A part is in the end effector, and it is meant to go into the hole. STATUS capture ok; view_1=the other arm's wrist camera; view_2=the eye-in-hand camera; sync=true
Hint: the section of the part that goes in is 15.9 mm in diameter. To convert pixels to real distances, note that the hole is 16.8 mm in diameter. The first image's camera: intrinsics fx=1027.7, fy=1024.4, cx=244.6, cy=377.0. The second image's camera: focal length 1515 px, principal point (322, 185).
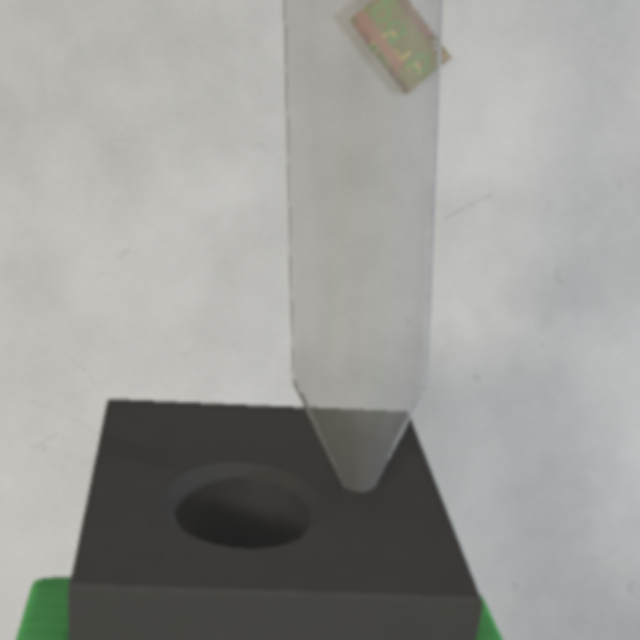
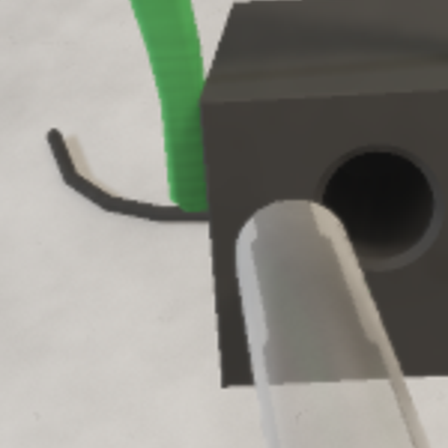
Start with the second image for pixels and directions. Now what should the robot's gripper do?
Swing the part's back end 6° left, pivoting on its tip. Shift the part 14.0 mm right and 1.0 mm closer to the camera. Then slide it straight in.
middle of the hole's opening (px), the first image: (243, 502)
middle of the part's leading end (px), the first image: (358, 483)
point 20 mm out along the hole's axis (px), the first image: (254, 353)
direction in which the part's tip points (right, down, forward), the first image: [0.04, 0.91, 0.41]
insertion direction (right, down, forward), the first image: [-0.06, 0.91, 0.42]
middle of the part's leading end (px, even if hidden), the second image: (284, 223)
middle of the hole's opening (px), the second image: (378, 208)
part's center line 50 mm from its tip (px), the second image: (320, 353)
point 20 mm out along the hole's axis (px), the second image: (384, 250)
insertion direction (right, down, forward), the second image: [0.00, -0.27, 0.96]
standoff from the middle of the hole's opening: 3.0 mm
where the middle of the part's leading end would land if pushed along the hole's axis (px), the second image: (284, 217)
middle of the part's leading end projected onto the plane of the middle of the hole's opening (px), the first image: (356, 504)

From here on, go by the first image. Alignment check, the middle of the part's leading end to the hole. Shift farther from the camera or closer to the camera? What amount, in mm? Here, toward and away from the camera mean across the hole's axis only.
closer, 2.4 mm

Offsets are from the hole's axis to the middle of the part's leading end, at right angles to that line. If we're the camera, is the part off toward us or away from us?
away from us

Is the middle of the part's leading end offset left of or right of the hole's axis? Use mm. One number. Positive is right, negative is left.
13.8

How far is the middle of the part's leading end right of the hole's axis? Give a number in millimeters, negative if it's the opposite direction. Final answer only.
13.8
